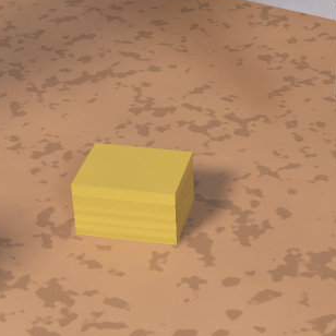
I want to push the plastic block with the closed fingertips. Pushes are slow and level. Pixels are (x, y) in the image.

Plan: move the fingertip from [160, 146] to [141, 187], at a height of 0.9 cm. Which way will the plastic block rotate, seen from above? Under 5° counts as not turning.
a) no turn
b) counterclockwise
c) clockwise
a
